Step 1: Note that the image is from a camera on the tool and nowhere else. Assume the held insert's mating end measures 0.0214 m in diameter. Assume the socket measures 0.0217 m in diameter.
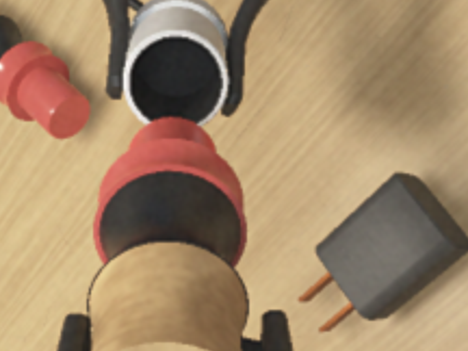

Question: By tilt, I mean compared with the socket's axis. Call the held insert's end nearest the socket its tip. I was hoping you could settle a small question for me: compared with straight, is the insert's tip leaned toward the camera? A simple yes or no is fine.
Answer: Yes
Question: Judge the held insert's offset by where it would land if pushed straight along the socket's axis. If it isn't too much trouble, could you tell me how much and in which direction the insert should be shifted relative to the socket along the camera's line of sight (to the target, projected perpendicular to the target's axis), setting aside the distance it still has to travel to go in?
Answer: 13.3 mm toward the camera
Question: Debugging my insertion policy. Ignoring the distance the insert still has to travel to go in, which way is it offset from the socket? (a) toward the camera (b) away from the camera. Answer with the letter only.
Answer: b
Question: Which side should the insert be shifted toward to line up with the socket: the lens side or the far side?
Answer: the lens side
